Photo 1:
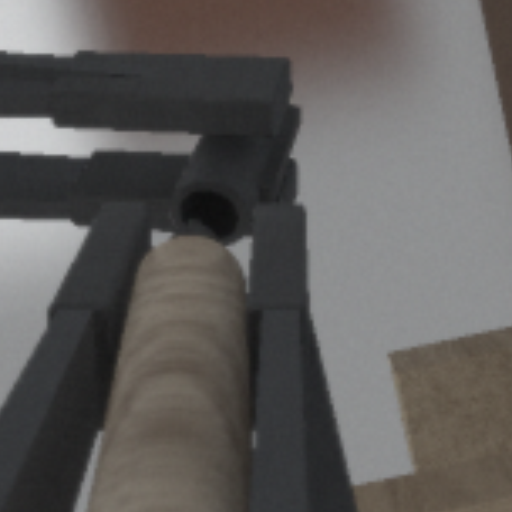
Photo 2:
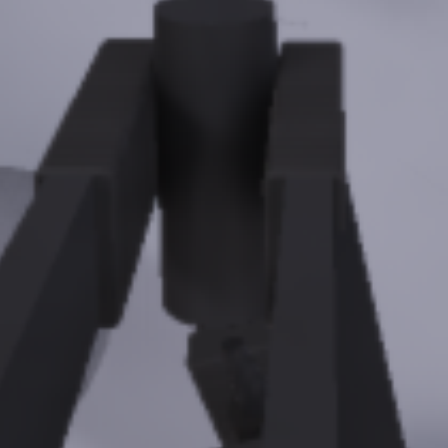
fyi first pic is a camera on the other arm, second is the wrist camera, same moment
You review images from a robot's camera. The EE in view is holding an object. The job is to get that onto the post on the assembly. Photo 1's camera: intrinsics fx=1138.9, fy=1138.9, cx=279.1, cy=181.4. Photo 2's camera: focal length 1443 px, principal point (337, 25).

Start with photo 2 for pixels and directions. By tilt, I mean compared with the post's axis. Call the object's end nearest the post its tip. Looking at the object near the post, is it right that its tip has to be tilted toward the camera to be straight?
No
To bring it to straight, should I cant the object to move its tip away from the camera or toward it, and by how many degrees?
Tip away from the camera, 9°
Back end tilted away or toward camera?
away
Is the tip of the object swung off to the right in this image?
No.
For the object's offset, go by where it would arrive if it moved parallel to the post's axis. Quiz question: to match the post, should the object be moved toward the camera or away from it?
Toward it
